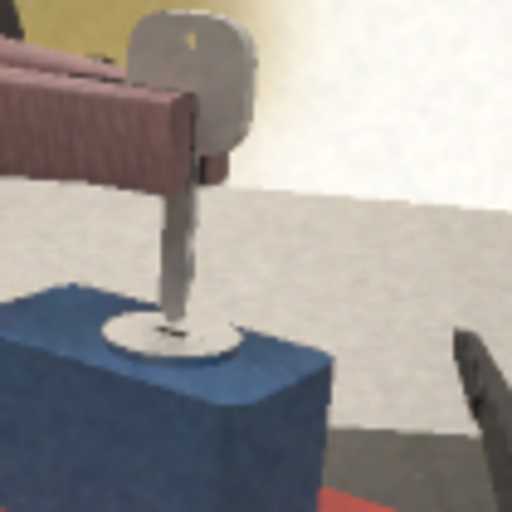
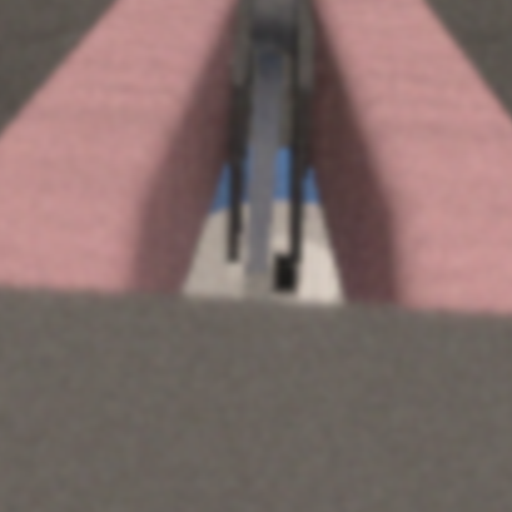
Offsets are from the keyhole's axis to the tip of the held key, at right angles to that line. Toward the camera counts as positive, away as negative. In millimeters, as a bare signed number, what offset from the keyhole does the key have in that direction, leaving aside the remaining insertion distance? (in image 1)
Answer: -4
